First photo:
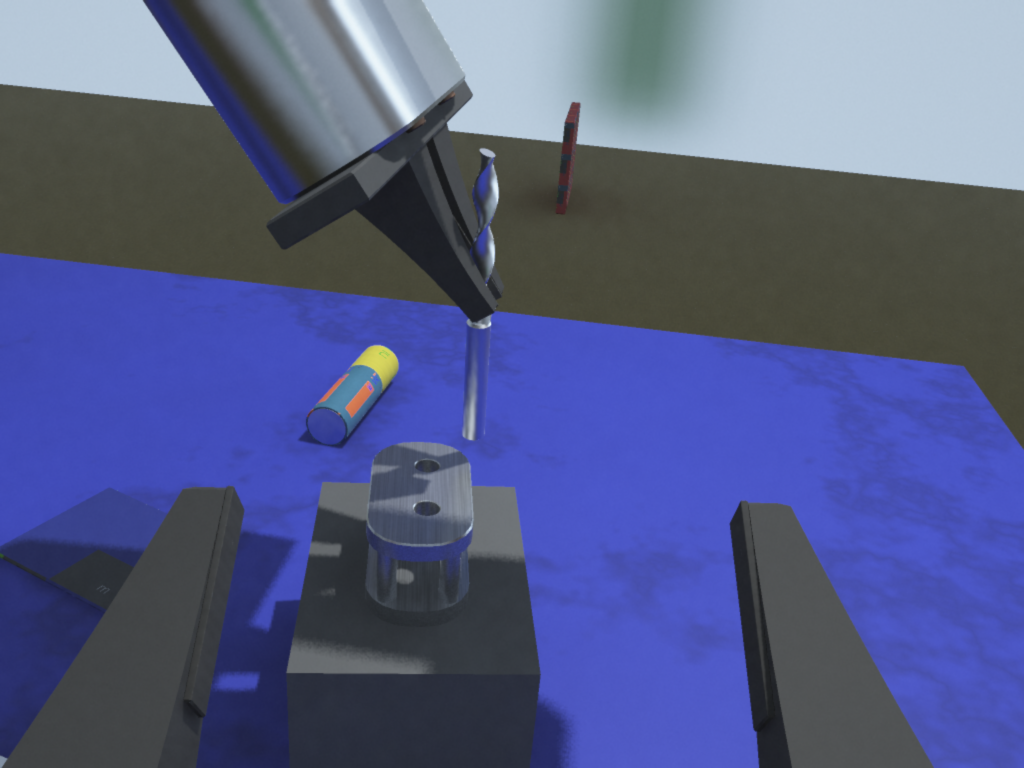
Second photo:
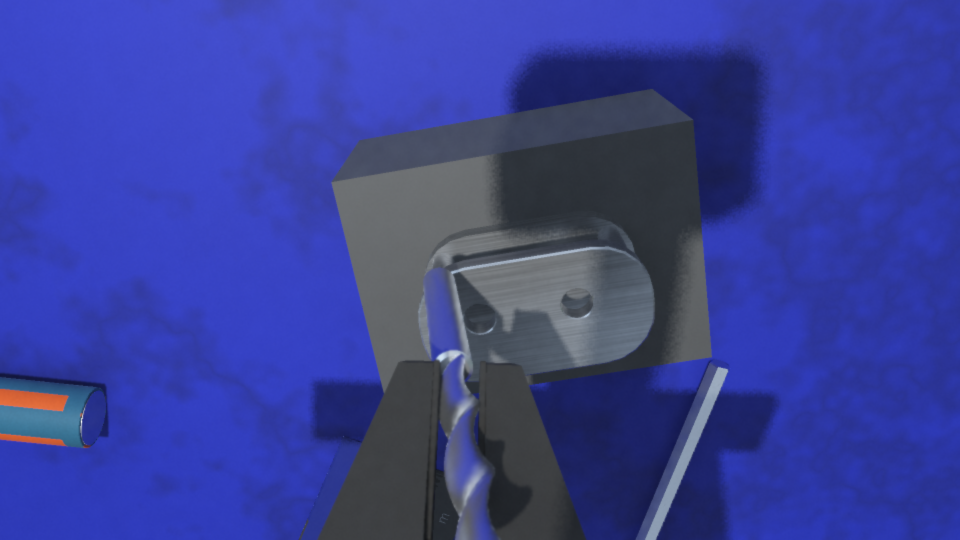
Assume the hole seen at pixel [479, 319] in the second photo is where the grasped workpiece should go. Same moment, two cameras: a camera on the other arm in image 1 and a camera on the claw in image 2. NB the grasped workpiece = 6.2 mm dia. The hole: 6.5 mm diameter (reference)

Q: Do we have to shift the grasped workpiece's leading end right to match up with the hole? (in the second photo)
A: yes
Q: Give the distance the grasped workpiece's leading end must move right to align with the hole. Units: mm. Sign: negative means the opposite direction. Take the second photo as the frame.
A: 8.6
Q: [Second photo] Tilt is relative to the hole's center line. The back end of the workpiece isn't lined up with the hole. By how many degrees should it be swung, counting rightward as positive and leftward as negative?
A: -6°
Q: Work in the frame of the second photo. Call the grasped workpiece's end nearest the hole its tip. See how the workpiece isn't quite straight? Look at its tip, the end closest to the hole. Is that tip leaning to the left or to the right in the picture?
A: Left
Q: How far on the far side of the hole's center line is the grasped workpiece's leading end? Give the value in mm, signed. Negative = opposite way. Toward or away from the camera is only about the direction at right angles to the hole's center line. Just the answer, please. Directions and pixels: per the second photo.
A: -10.5
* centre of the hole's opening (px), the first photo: (427, 465)
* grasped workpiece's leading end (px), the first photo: (473, 435)
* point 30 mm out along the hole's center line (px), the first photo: (431, 365)
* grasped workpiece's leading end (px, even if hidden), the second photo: (438, 281)
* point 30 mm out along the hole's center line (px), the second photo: (479, 393)
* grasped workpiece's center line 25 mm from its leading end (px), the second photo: (448, 338)
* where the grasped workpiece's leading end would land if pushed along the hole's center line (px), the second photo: (440, 269)
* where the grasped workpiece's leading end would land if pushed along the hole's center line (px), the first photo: (471, 455)
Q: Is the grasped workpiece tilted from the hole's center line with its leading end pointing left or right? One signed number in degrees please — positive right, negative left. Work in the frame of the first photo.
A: 1
